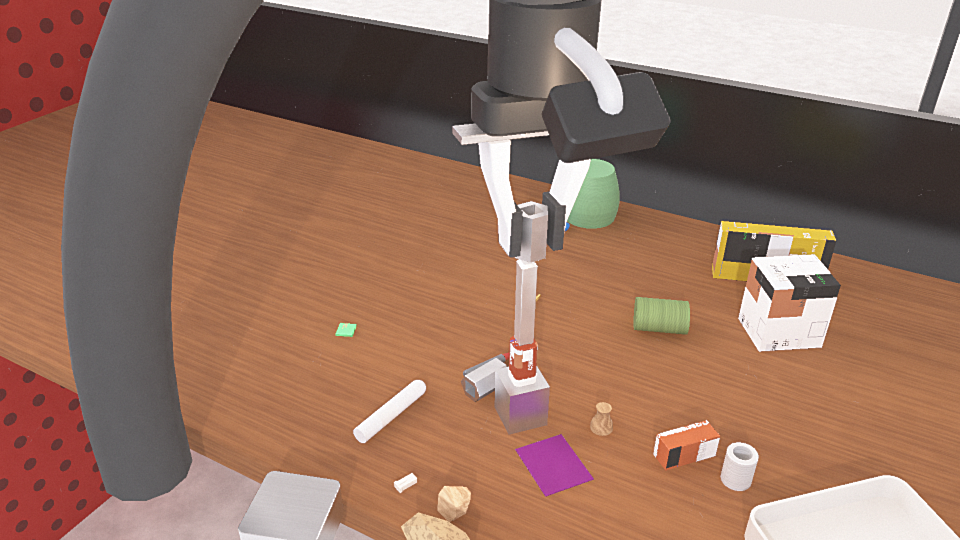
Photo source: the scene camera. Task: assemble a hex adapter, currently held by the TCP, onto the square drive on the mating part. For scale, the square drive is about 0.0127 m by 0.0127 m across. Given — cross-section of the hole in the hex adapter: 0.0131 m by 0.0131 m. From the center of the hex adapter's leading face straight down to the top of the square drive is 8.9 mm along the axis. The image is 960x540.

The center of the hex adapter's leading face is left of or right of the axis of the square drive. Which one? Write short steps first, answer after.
Bottom at [529, 253], square drive at [527, 261]
Gap along the axis ≈ 8.9 mm
Pushed straight on, it lands at [529, 263]
Its miss has a component of 2.4 px right
Scale that way ≈ 1.31 px/mm
Offset = 2.4 / 1.31 = 1.8 mm
So: right
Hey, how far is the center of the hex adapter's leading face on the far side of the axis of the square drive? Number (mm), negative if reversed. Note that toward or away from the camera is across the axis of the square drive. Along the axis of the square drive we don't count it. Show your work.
Bottom at [529, 253], square drive at [527, 261]
Gap along the axis ≈ 8.9 mm
Pushed straight on, it lands at [529, 263]
Its miss has a component of 1.9 px closer to the camera
Scale that way ≈ 0.7 px/mm
Offset = 1.9 / 0.7 = 2.7 mm
So: -2.7
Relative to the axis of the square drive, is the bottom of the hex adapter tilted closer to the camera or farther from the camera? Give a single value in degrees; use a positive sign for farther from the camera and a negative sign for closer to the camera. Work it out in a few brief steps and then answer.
If it were straight, the hex adapter would be seen about 58° from end-on
It's seen about 58° from end-on
Its rear end leans 58 - 58 = 0°
So: 0
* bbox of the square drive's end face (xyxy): [518, 256, 536, 266]
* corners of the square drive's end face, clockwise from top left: [518, 259], [530, 256], [536, 263], [523, 266]
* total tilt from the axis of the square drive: 0°
